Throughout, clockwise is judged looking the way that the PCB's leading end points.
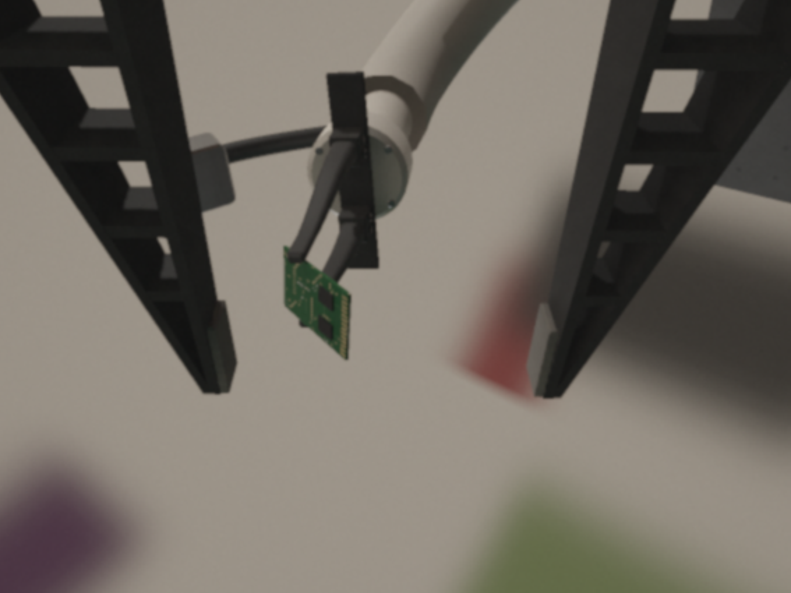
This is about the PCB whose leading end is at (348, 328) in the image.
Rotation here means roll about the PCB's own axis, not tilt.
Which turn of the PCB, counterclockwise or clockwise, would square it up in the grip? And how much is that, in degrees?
clockwise, 9 degrees
